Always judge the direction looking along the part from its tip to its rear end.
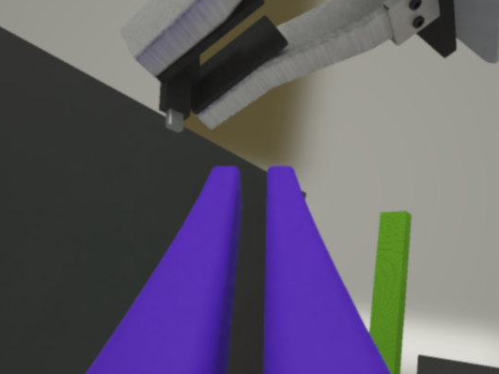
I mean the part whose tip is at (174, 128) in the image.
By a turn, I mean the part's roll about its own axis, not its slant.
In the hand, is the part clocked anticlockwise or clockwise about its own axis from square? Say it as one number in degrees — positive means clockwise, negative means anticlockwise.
-19
